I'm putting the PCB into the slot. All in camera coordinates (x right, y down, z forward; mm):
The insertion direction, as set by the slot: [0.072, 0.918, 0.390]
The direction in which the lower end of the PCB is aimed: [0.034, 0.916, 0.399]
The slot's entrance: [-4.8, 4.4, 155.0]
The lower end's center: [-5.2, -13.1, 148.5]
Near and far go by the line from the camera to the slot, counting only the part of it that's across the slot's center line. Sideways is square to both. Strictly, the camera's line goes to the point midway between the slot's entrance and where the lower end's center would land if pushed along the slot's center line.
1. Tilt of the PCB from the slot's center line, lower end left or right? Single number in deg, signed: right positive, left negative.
-2

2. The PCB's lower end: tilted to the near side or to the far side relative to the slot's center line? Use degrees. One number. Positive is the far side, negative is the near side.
1

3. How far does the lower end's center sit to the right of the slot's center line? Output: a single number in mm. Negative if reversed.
1

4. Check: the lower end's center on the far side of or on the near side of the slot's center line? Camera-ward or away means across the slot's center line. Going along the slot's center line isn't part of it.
far side
